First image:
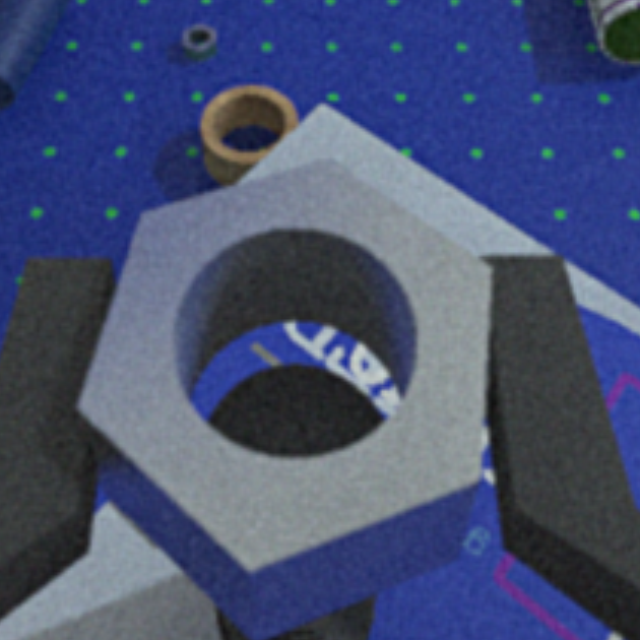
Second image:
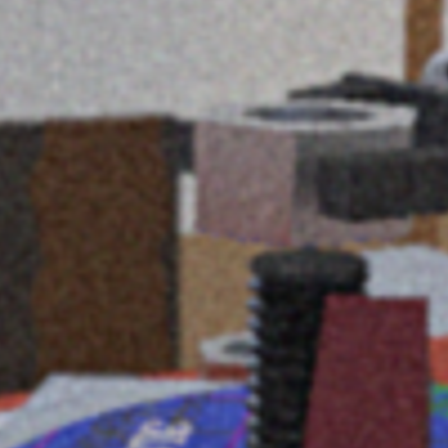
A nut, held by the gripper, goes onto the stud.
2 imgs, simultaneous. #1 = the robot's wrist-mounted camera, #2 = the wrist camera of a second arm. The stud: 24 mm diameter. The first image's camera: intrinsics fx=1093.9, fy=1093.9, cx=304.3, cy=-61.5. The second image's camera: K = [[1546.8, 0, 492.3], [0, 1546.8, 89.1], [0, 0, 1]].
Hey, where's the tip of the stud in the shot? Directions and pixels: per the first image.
x=295, y=453
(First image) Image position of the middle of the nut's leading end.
x=295, y=423
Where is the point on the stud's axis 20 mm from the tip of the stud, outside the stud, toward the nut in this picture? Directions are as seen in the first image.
x=294, y=373
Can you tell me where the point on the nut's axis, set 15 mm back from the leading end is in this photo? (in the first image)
x=295, y=359
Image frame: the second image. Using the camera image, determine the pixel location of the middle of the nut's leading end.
x=308, y=222
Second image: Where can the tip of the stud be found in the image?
x=309, y=259
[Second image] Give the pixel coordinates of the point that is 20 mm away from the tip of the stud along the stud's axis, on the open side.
x=311, y=154
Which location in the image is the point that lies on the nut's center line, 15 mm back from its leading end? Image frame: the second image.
x=309, y=142
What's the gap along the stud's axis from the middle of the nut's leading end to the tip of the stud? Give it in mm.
7.2 mm
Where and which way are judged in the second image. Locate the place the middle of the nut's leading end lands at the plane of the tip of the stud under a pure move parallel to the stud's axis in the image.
x=307, y=260
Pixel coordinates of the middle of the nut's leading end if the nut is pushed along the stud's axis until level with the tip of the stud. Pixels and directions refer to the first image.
x=295, y=451
